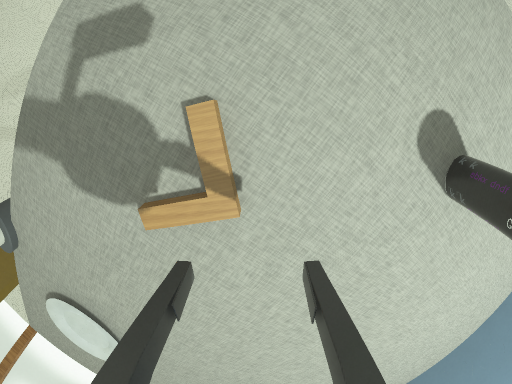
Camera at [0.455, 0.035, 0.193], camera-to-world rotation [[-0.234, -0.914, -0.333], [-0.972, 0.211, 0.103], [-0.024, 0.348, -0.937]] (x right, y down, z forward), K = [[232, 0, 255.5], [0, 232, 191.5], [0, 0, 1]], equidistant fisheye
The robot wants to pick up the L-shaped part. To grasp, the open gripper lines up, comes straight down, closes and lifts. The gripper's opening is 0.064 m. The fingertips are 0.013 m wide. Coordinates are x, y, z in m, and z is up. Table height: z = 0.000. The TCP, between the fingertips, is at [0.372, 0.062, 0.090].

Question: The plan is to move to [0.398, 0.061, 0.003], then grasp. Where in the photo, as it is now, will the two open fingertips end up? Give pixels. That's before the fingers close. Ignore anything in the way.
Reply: [211, 182] and [284, 180]

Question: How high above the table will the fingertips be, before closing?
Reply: 0.003 m

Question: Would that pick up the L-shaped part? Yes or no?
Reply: No

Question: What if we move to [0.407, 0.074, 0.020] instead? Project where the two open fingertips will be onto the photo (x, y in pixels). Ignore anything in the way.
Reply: [189, 182] and [268, 180]

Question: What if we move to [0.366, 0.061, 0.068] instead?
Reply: [205, 256] and [301, 256]
